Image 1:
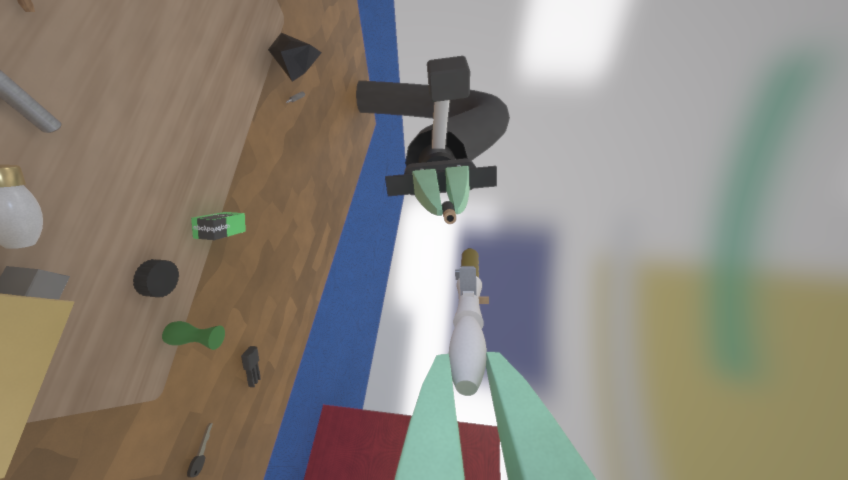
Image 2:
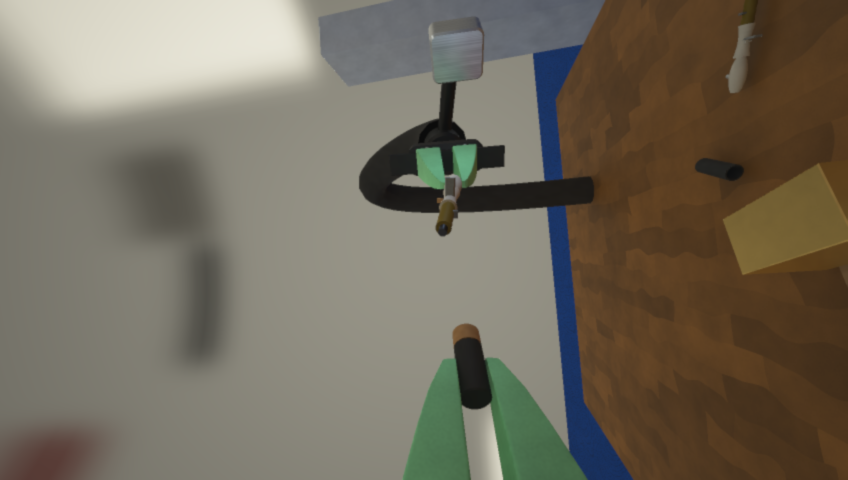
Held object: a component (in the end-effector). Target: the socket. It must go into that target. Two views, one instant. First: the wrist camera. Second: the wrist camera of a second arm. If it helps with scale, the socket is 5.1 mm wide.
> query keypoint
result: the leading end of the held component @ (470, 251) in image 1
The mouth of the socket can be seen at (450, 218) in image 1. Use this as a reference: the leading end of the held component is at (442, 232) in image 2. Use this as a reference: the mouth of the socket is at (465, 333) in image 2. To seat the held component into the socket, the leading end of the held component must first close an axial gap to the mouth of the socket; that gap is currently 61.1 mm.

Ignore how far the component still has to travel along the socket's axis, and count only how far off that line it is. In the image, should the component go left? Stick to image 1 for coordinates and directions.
Yes
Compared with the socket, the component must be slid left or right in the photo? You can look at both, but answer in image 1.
Left
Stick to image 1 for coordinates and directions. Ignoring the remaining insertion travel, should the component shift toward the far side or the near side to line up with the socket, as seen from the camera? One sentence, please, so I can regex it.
It should shift toward the far side.
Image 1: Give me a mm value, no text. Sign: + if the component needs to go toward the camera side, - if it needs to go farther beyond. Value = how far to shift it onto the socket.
-5
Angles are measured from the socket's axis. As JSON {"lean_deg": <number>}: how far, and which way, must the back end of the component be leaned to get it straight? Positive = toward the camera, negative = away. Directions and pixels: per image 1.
{"lean_deg": -3}
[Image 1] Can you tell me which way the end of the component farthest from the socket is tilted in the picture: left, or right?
Left
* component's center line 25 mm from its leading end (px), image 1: (469, 278)
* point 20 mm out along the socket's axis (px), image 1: (453, 230)
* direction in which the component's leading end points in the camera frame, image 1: [0.14, -0.42, 0.90]
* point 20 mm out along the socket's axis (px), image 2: (459, 295)
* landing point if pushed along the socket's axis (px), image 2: (451, 319)
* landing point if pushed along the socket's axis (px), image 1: (456, 208)
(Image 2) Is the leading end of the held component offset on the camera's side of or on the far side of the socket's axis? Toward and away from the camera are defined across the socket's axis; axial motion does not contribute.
camera's side
